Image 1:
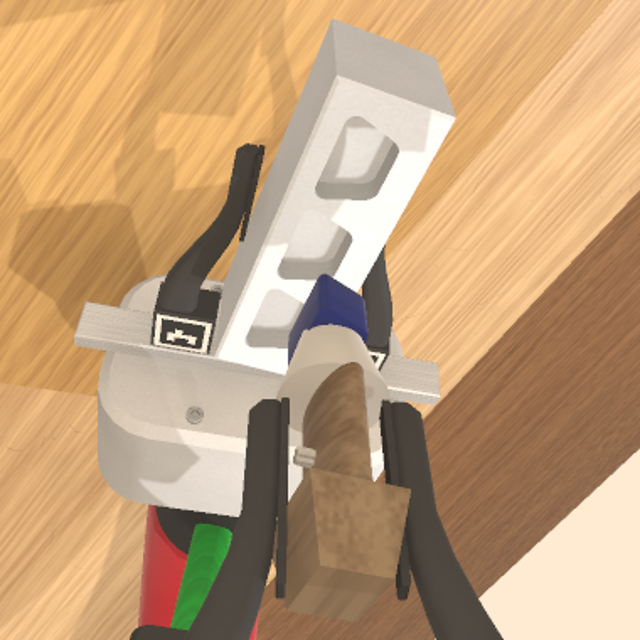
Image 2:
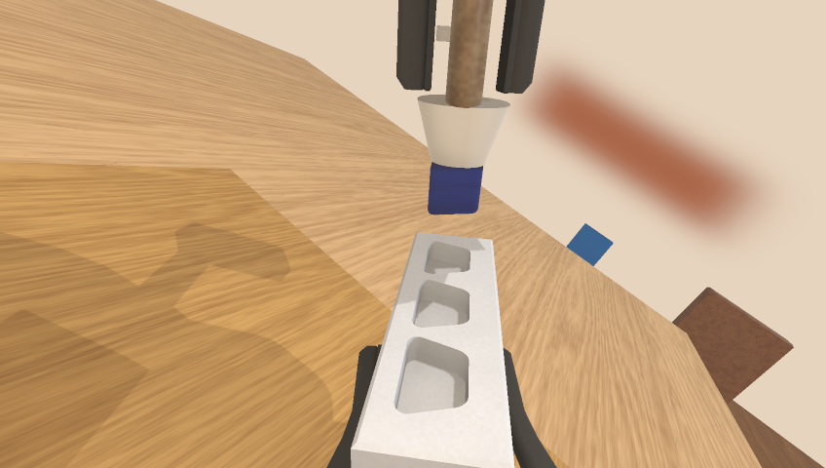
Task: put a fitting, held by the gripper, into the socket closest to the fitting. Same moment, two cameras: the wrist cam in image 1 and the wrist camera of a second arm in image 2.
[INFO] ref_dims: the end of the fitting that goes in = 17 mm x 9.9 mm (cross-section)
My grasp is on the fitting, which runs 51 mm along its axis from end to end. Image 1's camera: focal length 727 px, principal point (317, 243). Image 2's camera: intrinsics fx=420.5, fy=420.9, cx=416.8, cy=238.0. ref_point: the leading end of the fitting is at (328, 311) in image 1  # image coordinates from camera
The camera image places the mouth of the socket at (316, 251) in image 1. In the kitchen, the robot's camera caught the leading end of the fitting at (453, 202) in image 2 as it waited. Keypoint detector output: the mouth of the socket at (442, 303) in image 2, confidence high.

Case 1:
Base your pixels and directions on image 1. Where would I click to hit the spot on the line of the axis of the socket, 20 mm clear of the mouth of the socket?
(318, 319)
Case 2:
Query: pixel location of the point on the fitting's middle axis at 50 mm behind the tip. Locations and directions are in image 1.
(339, 590)
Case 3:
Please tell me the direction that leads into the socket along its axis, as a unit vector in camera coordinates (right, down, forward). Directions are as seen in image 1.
[-0.01, -0.62, 0.79]
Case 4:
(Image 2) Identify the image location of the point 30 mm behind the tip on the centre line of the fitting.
(468, 45)
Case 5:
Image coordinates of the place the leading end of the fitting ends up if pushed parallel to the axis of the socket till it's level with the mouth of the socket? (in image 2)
(445, 292)
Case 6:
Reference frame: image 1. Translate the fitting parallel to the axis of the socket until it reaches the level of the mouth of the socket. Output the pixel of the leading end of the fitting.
(325, 235)
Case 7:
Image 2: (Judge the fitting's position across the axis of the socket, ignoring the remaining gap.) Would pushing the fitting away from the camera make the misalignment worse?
Yes
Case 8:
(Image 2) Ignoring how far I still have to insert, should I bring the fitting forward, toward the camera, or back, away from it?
I should bring it forward.
